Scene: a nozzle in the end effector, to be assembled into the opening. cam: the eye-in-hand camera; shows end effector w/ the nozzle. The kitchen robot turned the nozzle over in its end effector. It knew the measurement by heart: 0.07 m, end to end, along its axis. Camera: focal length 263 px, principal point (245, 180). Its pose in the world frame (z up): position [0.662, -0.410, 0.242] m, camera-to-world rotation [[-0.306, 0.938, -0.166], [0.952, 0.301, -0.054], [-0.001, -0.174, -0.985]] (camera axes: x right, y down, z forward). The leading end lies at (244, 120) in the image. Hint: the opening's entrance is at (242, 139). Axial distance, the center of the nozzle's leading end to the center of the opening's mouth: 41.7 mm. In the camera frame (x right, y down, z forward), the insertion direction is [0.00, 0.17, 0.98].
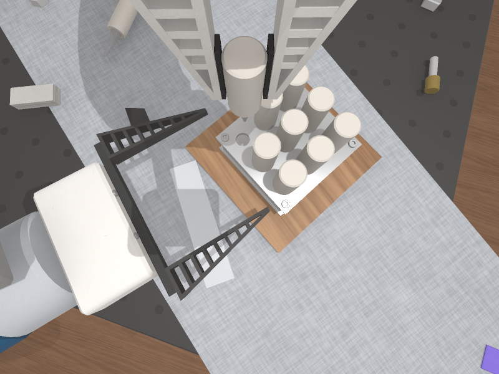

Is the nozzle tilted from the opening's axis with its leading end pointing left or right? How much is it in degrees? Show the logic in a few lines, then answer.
Leading end at (244, 120)
50 mm back along its center line: (244, 81)
If it were straight, that would be at (244, 77)
The difference has a component of 0.2 px right
At about 2.16 px/mm, that's 0.2 / 2.16 = 0.1 mm
Its top leans asin(0.1 / 50) = 0° that way
=> 0 deg

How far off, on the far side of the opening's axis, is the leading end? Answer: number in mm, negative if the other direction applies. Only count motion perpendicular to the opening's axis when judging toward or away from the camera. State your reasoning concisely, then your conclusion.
Leading end at (244, 120), opening at (242, 139)
Gap along the axis ≈ 41.7 mm
Pushed straight in, it lands at (244, 141)
Its miss has a component of 1.7 px towards the camera
Scale that way ≈ 1.19 px/mm
Offset = 1.7 / 1.19 = 1.4 mm
=> -1.4

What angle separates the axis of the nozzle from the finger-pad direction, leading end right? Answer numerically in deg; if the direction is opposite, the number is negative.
0

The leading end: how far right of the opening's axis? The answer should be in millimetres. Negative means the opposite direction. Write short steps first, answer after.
Leading end at (244, 120), opening at (242, 139)
Gap along the axis ≈ 41.7 mm
Pushed straight in, it lands at (244, 141)
Its miss has a component of 2.2 px right
Scale that way ≈ 1.24 px/mm
Offset = 2.2 / 1.24 = 1.8 mm
=> 1.8

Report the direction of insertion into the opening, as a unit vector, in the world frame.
[0.00, 0.00, -1.00]

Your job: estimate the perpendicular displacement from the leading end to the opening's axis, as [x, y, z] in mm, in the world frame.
[-0.8, -2.1, 0.0]

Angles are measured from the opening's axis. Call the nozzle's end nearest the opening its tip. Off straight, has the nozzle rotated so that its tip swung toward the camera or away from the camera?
Away from the camera

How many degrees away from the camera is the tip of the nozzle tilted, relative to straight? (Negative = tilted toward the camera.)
3°

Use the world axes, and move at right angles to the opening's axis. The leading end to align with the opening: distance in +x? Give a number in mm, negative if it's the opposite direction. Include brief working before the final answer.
Move right ≈ -1.8 mm, along [-0.33, 0.94, 0.00]
Move away from the camera ≈ 1.5 mm, along [-0.94, -0.33, 0.00]
x: -1.8 × -0.33 + 1.5 × -0.94 = -0.8 mm
=> -0.8

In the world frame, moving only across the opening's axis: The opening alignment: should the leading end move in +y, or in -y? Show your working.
Move right ≈ -1.8 mm, along [-0.33, 0.94, 0.00]
Move away from the camera ≈ 1.5 mm, along [-0.94, -0.33, 0.00]
y: -1.8 × 0.94 + 1.5 × -0.33 = -2.2 mm
=> -y

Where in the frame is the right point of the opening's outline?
(249, 139)

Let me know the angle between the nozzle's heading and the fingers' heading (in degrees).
5

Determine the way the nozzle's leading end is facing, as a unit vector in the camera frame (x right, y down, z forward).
[0.00, 0.13, 0.99]

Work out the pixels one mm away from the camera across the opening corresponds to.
1.2
